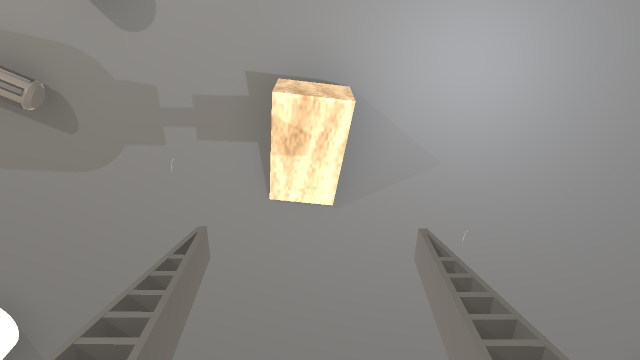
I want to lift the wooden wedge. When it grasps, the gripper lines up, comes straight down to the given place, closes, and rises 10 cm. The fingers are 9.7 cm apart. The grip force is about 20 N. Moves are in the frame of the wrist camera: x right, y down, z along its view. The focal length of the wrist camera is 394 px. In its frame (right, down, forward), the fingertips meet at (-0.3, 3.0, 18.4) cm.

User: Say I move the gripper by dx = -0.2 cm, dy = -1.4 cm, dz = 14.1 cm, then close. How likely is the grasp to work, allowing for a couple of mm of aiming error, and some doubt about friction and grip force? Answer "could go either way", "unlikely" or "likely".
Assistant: unlikely

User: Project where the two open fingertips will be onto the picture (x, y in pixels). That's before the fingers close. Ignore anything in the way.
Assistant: (254, 198) and (372, 200)

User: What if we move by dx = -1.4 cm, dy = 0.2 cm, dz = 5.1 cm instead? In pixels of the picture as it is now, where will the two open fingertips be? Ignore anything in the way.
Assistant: (209, 231) and (371, 233)

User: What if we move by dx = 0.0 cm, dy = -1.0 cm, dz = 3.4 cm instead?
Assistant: (225, 214) and (401, 216)

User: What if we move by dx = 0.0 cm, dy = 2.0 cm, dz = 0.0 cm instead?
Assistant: (208, 286) and (416, 287)

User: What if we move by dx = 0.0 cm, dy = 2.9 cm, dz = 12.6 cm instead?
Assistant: (253, 253) and (377, 254)

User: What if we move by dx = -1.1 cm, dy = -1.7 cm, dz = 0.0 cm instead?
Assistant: (184, 206) and (392, 208)

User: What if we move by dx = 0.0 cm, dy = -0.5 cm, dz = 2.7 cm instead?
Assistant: (222, 224) and (403, 226)
